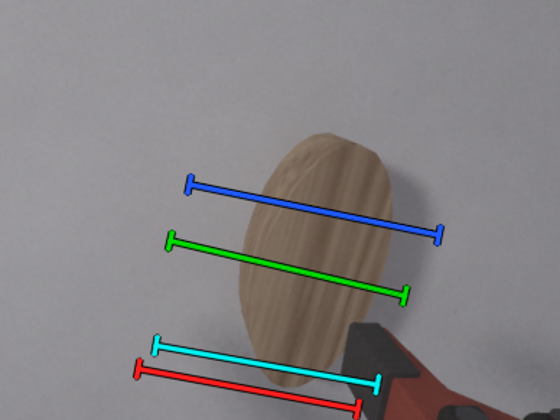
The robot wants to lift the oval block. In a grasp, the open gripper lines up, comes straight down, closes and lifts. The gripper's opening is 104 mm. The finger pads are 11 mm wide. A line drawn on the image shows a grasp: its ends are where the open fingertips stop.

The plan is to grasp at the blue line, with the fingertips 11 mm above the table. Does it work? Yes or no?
Yes
